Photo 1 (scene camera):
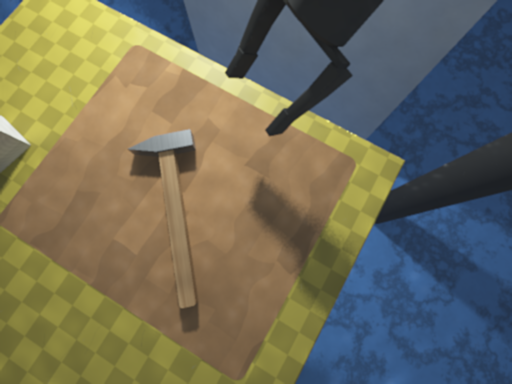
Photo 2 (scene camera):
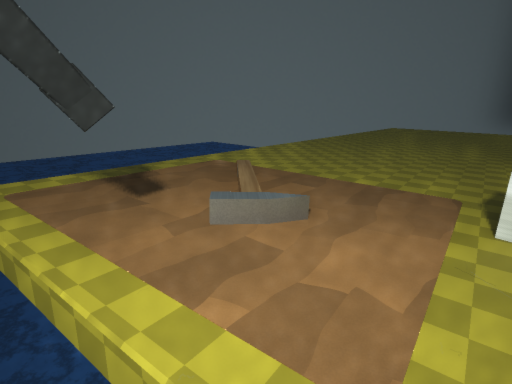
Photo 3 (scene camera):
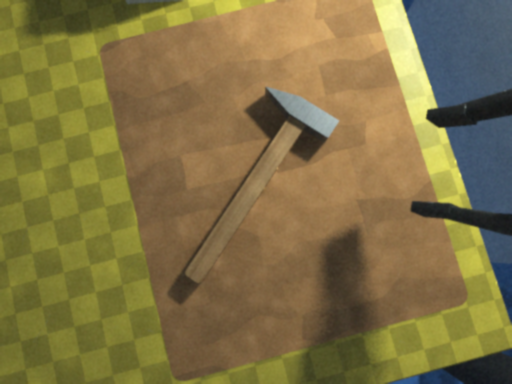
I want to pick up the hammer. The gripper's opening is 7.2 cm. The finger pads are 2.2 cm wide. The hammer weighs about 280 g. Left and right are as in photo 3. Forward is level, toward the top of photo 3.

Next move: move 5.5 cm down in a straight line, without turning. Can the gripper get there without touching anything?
Yes
